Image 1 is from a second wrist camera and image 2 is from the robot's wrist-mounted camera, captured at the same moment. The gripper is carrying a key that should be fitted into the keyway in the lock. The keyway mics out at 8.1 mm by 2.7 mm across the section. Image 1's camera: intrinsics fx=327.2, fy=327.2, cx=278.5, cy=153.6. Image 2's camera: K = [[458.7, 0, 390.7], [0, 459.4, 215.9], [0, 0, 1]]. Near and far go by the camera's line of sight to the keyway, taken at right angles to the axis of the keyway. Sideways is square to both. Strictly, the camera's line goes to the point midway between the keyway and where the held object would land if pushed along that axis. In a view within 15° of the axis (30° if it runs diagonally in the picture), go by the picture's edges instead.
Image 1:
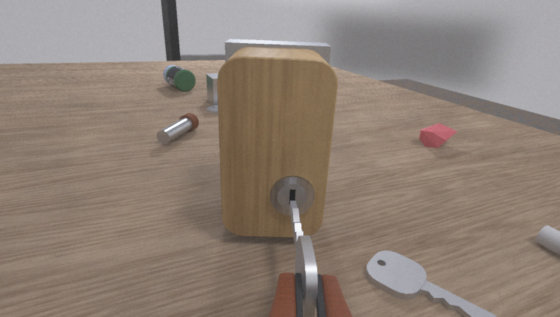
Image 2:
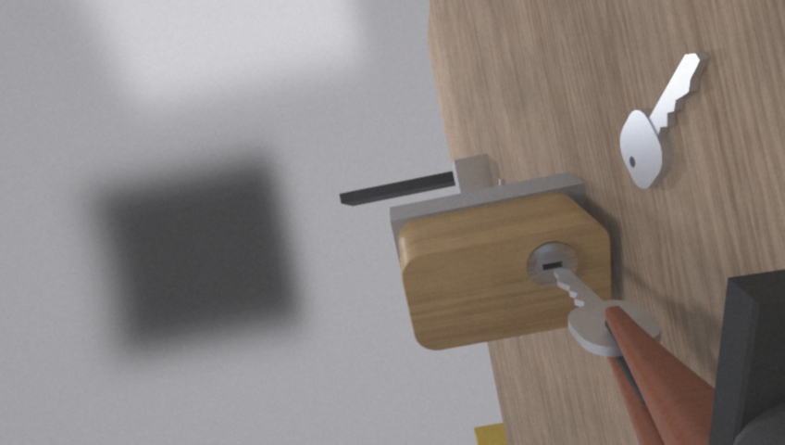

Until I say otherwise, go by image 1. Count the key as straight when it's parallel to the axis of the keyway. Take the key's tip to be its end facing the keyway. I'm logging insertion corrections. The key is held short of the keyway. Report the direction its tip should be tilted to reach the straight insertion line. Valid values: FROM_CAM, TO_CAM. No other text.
FROM_CAM
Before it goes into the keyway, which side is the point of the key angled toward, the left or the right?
It's angled toward the left.
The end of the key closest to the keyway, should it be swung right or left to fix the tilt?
It should be swung right.
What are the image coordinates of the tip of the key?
(292, 202)
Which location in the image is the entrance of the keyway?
(292, 196)
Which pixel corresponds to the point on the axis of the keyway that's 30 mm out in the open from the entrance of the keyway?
(296, 238)
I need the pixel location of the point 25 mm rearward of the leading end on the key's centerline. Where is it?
(299, 241)
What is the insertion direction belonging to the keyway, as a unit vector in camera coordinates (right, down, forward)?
[-0.01, -0.40, 0.92]
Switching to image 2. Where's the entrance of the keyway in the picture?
(552, 265)
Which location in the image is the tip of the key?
(556, 271)
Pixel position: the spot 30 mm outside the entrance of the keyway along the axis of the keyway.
(582, 306)
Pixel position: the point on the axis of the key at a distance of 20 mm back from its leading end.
(580, 294)
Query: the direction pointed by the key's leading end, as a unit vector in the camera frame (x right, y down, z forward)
[-0.08, -0.30, 0.95]
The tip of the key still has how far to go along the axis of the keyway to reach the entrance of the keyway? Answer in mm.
5.0 mm
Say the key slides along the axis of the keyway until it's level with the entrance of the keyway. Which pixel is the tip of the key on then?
(552, 265)
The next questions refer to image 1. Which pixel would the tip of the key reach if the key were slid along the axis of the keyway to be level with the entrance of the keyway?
(292, 196)
